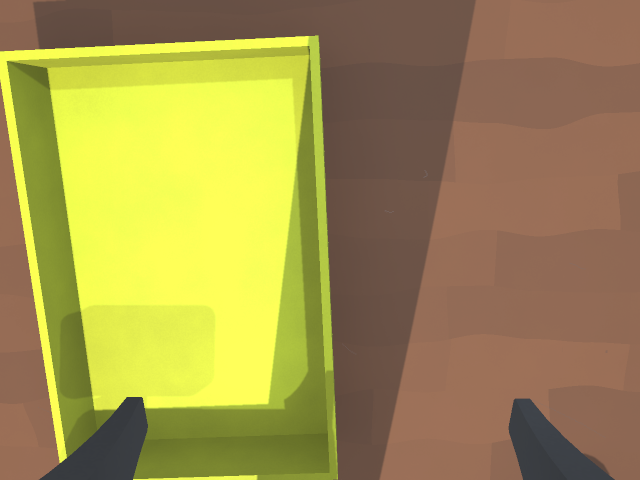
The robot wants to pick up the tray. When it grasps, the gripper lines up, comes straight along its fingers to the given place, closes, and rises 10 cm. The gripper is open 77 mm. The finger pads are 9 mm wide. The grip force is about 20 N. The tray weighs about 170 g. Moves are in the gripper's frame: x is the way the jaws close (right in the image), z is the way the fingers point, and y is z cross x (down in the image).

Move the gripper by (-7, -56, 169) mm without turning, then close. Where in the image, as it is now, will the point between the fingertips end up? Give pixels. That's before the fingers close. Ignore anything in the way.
(311, 27)

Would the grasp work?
No
